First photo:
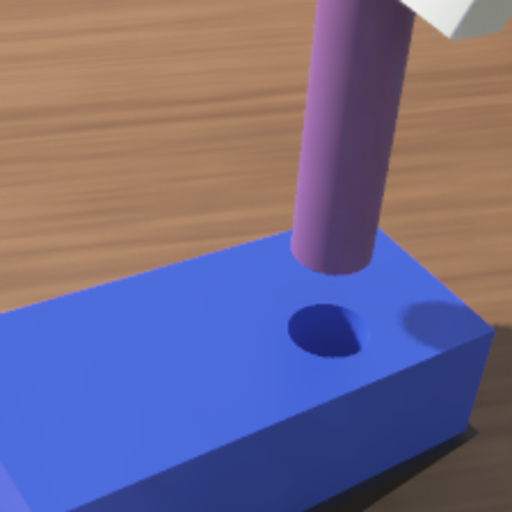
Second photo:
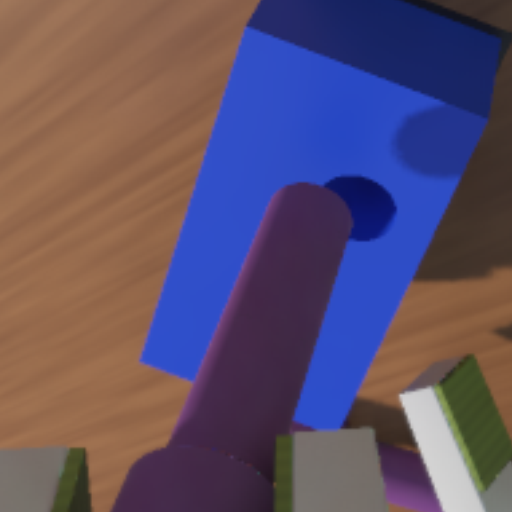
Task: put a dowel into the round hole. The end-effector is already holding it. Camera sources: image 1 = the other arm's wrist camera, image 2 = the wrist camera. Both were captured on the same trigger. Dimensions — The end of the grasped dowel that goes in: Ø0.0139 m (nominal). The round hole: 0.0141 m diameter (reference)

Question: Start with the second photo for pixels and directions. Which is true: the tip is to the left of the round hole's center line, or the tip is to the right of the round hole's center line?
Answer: left
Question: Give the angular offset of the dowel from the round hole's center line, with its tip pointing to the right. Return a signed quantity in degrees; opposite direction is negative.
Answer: 0
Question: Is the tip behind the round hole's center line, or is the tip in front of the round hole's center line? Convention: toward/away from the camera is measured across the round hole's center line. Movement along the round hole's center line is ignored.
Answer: in front
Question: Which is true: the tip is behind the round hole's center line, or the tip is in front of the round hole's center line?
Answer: in front
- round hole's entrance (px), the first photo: (329,330)
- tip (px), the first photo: (331,254)
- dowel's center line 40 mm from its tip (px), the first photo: (363,28)
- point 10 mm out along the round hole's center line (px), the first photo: (336,283)
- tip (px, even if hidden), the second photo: (311,213)
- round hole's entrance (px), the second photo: (356,208)
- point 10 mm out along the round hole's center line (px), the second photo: (344,247)
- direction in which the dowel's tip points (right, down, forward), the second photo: [0.17, -0.47, 0.87]
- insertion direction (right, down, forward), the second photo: [0.17, -0.47, 0.87]
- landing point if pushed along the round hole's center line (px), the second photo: (324,176)
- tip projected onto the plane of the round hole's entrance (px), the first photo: (325,300)
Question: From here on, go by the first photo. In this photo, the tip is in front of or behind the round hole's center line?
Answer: behind
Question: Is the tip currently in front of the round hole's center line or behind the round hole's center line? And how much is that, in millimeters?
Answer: behind, 8 mm
